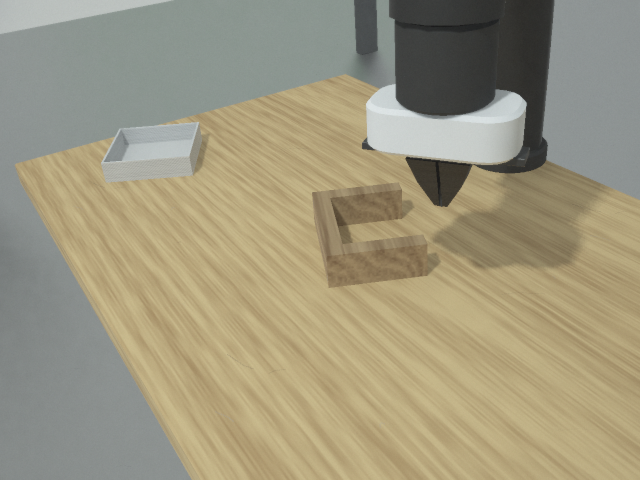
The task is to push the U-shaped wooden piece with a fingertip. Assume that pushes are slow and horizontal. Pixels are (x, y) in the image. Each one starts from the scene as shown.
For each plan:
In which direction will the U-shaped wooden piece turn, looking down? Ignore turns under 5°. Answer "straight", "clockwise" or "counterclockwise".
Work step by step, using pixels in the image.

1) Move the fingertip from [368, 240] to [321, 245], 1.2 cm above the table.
Center of mass: [353, 233]
Looking along the push, its line passes 0.9 cm left of the center of mass.
Pushing on the left turns it clockwise.
Answer: clockwise

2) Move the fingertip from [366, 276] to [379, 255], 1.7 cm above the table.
Center of mass: [353, 233]
Looking along the push, its line passes 3.6 cm right of the center of mass.
Pushing on the right turns it counterclockwise.
Answer: counterclockwise

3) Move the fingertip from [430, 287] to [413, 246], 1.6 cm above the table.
Center of mass: [353, 233]
Looking along the push, its line passes 5.0 cm right of the center of mass.
Pushing on the right turns it counterclockwise.
Answer: counterclockwise

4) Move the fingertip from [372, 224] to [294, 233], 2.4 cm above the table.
Center of mass: [353, 233]
The line of the push goes through the center of mass.
That leaves almost no lever to turn it.
Answer: straight

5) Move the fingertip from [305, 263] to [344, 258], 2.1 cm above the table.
Center of mass: [353, 233]
Looking along the push, its line passes 4.8 cm right of the center of mass.
Pushing on the right turns it counterclockwise.
Answer: counterclockwise
